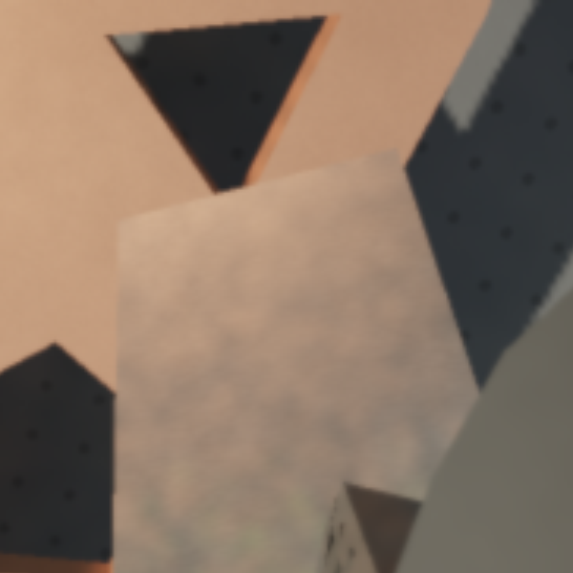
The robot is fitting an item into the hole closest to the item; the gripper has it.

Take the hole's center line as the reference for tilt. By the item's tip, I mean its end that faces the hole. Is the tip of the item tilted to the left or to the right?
The tip is tilted to the right.

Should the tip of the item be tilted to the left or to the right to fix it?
The tip should be tilted to the left.

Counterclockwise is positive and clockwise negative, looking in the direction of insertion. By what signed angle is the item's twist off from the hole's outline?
+10°

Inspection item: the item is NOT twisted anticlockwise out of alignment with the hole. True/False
False
